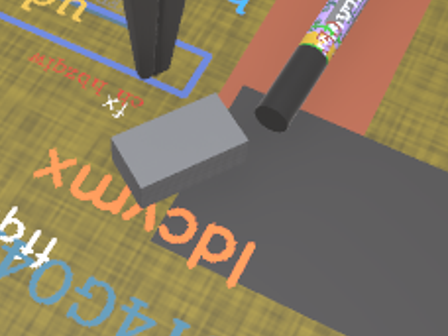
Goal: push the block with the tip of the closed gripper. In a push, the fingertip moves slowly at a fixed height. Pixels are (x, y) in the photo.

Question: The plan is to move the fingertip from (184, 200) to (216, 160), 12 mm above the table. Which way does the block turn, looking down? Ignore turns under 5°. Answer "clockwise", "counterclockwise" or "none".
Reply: counterclockwise
